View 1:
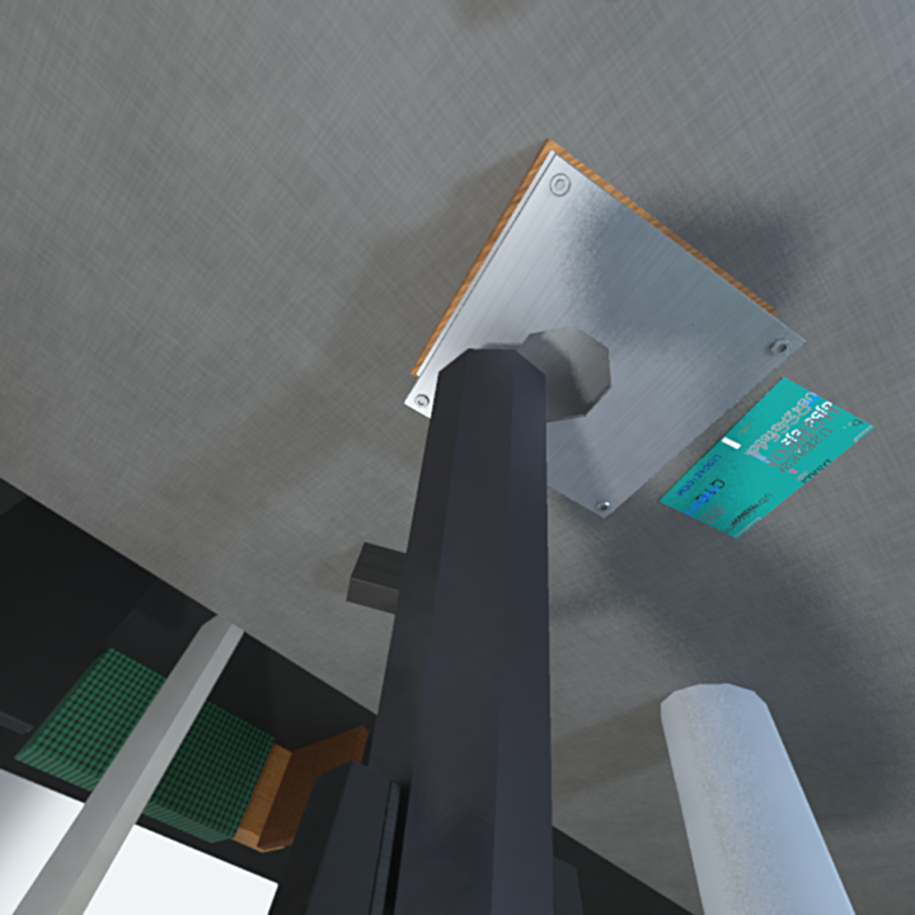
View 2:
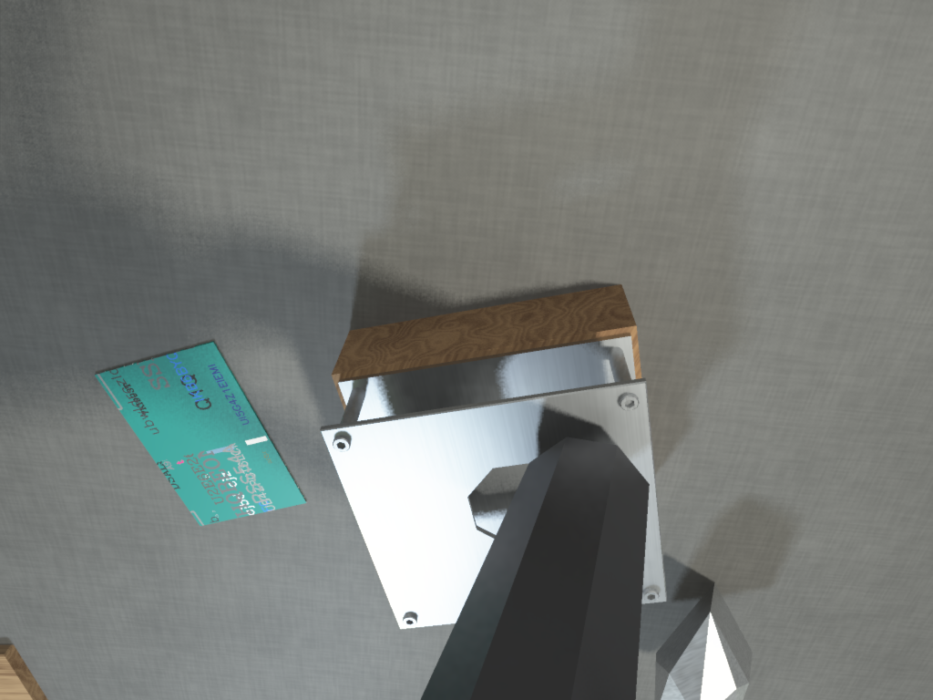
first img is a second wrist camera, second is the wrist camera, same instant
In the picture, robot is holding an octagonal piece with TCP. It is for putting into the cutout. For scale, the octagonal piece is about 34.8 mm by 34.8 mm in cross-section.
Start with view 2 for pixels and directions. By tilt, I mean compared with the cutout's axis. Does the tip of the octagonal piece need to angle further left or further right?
Further left
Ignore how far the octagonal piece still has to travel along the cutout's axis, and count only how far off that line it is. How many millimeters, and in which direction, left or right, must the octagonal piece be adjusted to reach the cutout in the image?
18 mm, left
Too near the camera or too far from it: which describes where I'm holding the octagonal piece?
Too near the camera.
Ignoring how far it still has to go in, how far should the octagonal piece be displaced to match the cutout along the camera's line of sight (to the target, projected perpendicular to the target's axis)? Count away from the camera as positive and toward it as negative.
+14 mm
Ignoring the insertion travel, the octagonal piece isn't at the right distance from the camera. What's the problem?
It's too close to the camera.
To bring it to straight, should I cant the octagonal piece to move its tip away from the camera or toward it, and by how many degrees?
Tip toward the camera, 16°
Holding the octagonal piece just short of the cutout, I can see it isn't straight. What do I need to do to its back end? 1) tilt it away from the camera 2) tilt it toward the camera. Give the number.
1
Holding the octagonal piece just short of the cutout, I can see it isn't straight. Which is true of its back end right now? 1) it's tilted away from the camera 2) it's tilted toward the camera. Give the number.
2
